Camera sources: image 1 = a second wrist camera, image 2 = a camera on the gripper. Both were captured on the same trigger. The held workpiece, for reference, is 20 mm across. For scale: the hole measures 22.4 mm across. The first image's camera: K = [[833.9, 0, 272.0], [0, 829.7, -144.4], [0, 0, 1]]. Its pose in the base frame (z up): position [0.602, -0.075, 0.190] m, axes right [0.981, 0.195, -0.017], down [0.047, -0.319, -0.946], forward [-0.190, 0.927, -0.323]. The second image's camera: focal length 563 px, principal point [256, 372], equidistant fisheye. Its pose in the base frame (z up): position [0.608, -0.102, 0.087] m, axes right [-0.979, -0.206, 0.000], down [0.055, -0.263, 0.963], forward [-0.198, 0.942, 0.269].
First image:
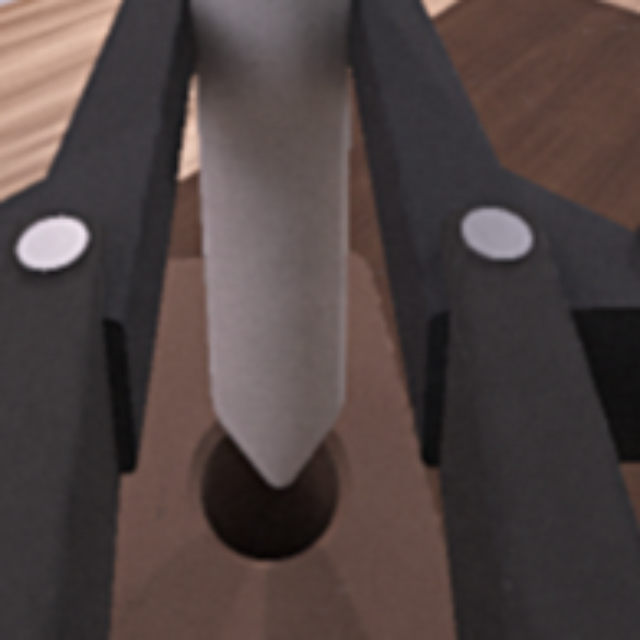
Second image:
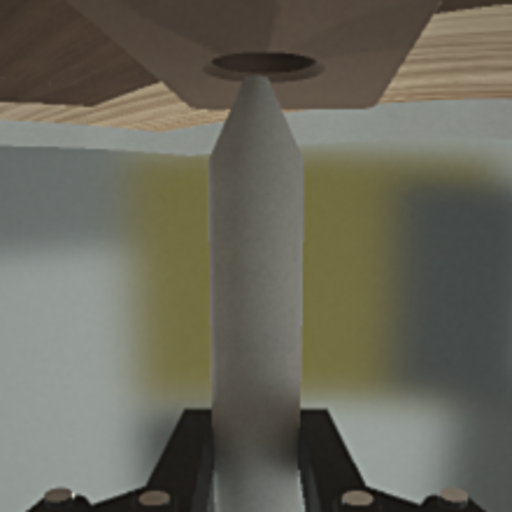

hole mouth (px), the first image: [269, 475]
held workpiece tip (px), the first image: [280, 469]
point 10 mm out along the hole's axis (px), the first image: [268, 430]
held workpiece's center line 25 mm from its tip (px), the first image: [277, 350]
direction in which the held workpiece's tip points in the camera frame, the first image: [0.02, 0.95, 0.32]
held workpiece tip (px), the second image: [256, 78]
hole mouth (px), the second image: [263, 68]
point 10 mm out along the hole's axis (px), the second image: [263, 112]
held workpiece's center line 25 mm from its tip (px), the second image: [256, 192]
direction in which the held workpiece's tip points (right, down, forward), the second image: [0.00, -0.96, -0.27]
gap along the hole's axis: 2.5 mm
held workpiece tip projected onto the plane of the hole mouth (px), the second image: [256, 67]
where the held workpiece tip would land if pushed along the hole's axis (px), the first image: [280, 480]
